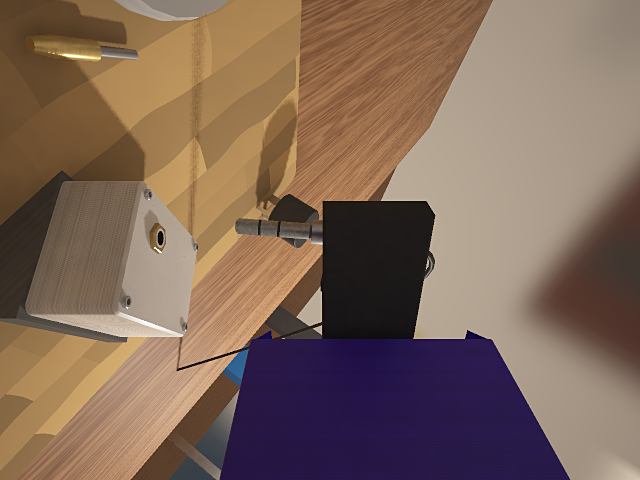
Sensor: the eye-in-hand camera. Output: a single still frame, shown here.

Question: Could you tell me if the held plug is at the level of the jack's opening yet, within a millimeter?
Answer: No
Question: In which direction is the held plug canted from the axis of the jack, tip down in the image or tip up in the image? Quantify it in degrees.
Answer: 4 degrees up
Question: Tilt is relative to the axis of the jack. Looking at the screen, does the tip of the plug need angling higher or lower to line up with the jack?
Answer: Lower
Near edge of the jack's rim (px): (157, 238)
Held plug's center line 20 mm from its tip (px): (286, 229)
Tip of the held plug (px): (236, 225)
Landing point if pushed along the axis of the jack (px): (133, 225)
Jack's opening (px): (160, 238)
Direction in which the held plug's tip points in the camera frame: [-1.00, -0.08, -0.04]
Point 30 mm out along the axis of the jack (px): (225, 238)
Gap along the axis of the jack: 40.7 mm
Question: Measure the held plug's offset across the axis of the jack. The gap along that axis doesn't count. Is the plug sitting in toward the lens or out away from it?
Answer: in
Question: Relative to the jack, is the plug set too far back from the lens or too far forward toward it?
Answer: Too far forward toward the lens, 23.9 mm.
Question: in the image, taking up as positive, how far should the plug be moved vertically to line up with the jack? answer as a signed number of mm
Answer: -5.3 mm
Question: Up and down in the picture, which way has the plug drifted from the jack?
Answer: Up
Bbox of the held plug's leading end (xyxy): [235, 220, 237, 231]
